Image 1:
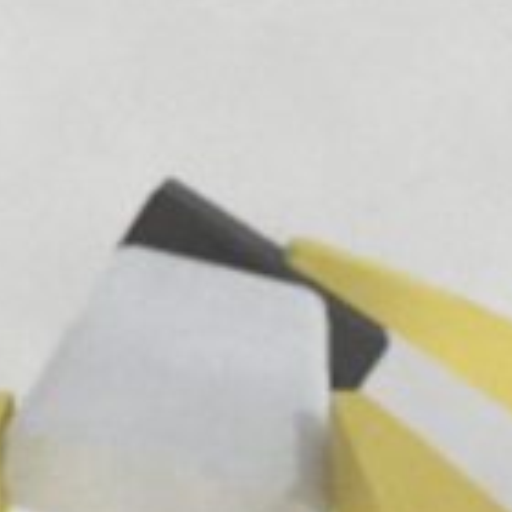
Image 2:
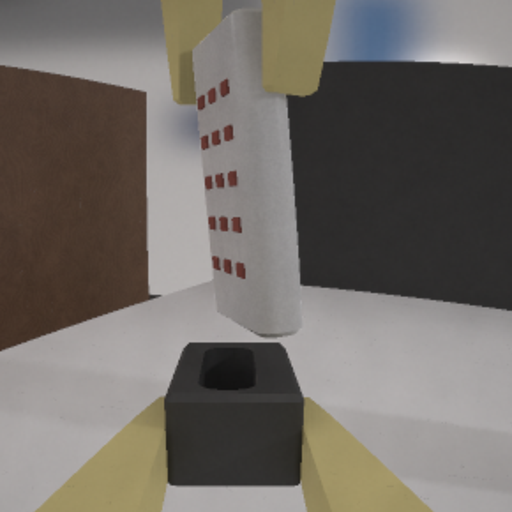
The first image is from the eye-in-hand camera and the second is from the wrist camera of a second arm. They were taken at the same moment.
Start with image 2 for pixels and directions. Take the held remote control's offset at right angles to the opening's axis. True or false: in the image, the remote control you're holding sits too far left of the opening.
False

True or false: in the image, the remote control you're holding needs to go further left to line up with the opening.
True

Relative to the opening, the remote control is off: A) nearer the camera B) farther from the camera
B

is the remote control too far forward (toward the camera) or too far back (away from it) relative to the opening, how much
too far back, 9.4 mm

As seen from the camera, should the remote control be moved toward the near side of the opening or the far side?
near

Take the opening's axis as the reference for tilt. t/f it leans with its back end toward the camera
true

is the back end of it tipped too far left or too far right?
left

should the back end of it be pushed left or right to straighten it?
right

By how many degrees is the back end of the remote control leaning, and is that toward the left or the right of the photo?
5°, toward the left.
